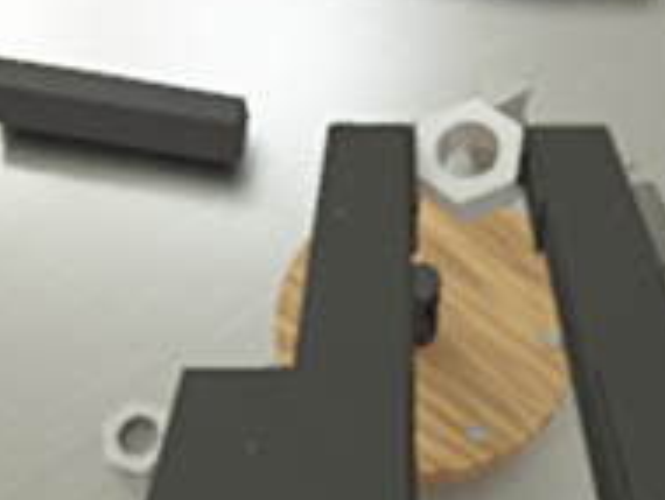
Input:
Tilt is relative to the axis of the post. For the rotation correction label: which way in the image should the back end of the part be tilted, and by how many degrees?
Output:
Right, 10°
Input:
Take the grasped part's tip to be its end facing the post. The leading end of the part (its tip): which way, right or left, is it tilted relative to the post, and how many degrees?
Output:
Right, 10°
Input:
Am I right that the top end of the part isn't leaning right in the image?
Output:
Yes
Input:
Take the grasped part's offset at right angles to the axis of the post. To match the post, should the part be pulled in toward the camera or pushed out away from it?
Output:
Pushed out
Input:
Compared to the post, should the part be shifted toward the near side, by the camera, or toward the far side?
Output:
Toward the far side, 8.7 mm.
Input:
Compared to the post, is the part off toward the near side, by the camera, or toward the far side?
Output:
Toward the near side, 8.7 mm.
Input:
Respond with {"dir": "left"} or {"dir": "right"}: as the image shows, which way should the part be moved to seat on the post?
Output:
{"dir": "left"}
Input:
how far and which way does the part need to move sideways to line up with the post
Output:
8.0 mm left
